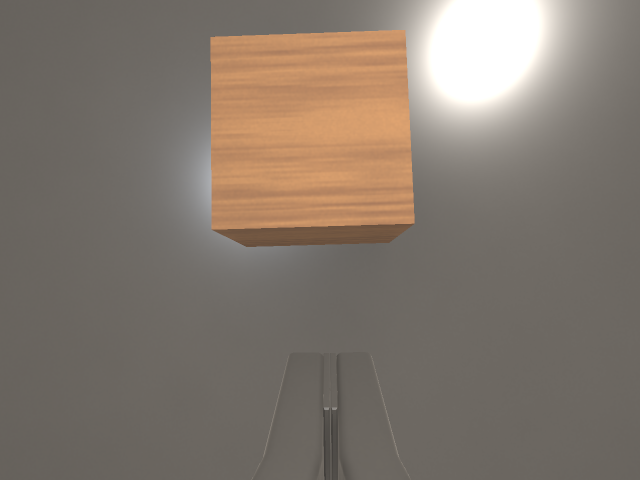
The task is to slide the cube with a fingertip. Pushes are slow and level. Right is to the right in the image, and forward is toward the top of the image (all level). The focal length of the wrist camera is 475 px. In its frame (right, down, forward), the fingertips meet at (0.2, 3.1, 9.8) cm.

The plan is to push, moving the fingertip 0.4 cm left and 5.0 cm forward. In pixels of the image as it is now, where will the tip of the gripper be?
(310, 151)

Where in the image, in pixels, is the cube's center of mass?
(313, 155)

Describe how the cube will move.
It slides along with almost no turn.
